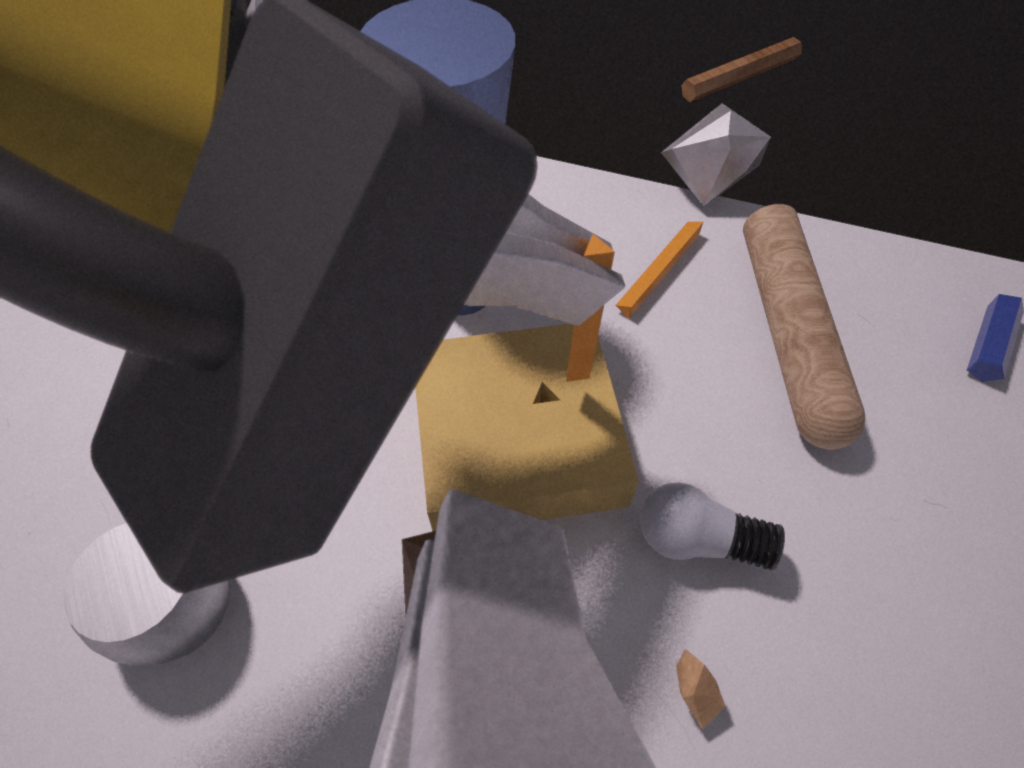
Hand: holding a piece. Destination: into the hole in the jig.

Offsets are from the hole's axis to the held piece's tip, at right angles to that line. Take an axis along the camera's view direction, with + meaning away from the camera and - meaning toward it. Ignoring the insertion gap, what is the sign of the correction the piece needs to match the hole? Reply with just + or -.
-
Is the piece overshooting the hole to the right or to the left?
right
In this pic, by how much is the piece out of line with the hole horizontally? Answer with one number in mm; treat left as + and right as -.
-10.6 mm
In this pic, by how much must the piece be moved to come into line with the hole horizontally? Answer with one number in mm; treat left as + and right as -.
+10.6 mm
